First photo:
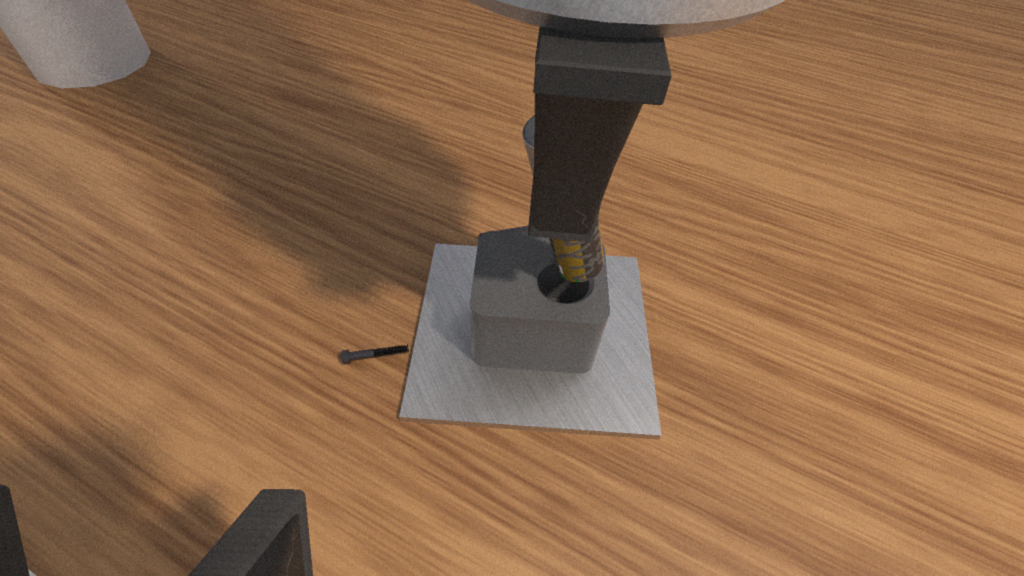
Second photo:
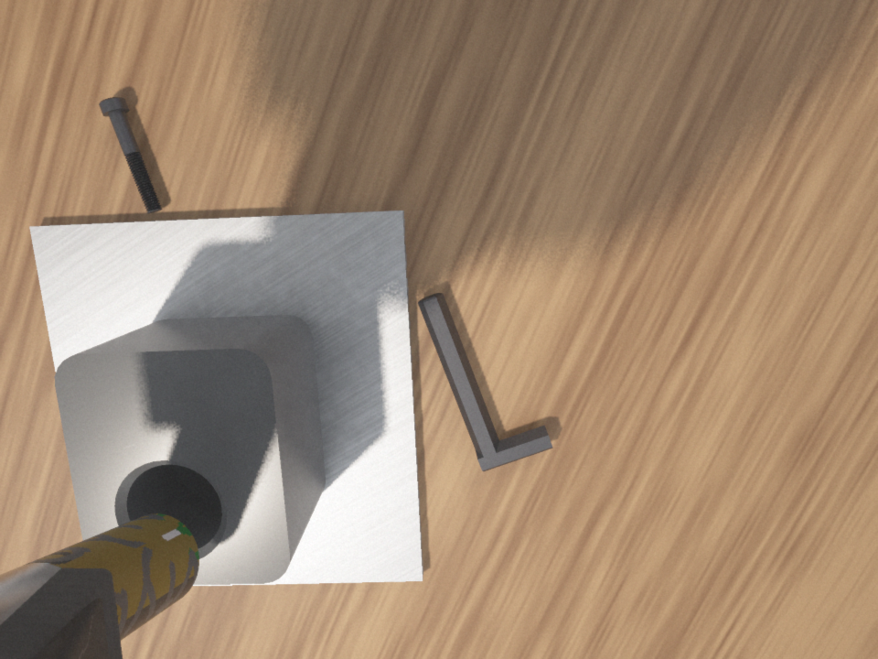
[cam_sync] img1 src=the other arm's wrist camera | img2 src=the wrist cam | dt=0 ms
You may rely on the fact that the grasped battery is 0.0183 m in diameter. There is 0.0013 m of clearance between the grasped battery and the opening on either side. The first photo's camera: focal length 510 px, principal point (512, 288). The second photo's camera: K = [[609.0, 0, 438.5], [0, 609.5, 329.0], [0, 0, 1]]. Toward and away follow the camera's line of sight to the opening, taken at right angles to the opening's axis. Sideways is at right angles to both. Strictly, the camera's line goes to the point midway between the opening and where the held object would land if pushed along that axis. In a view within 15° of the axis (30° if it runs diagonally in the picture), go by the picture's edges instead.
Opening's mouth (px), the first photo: (563, 279)
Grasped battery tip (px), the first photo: (579, 263)
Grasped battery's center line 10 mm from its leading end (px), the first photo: (576, 247)
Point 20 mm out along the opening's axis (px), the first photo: (570, 244)
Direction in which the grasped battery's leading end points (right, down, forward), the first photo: [0.22, 0.55, 0.81]
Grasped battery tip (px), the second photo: (158, 559)
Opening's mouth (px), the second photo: (170, 513)
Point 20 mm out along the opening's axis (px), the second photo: (120, 568)
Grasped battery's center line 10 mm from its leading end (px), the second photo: (126, 576)
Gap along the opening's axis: 9 mm
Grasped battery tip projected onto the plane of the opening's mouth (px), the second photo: (178, 534)
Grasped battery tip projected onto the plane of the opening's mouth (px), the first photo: (576, 278)
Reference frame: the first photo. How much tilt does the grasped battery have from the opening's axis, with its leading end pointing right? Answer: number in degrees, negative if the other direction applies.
14
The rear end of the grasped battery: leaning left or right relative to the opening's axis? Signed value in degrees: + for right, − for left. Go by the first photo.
-14
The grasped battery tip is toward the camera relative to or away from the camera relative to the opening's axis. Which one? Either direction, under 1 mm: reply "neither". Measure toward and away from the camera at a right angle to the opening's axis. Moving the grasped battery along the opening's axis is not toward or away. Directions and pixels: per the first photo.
Away
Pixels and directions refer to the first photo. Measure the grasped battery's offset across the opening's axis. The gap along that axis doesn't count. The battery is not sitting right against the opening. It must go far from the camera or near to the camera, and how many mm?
Near to the camera, by 2 mm.
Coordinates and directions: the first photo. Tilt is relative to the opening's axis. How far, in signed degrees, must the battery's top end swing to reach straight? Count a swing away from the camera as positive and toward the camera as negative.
+9°
